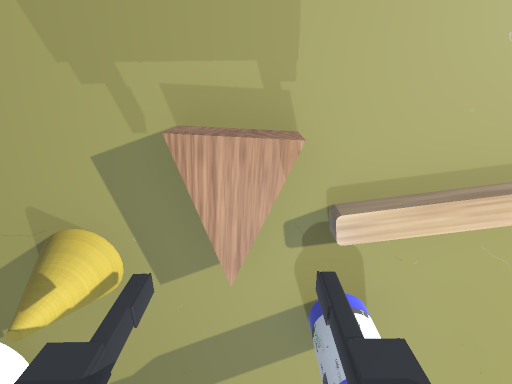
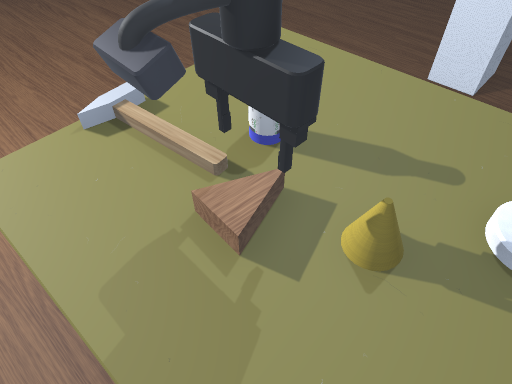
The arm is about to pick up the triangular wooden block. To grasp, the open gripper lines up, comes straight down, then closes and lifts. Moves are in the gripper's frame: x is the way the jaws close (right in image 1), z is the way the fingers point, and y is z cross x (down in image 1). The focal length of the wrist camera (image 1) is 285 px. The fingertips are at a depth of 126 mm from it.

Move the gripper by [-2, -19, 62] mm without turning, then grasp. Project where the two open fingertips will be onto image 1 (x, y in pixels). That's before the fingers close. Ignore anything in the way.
[179, 193] and [295, 191]

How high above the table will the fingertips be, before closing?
16 mm

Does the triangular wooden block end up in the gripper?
Yes

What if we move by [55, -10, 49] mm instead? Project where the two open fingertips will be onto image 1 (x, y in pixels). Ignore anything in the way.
[272, 212] and [393, 211]

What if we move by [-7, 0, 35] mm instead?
[161, 241] and [291, 240]

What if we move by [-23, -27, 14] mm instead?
[104, 214] and [263, 212]

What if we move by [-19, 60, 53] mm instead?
[163, 304] and [267, 302]

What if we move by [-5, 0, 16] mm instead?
[154, 261] and [300, 259]

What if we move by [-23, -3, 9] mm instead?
[110, 265] and [264, 263]
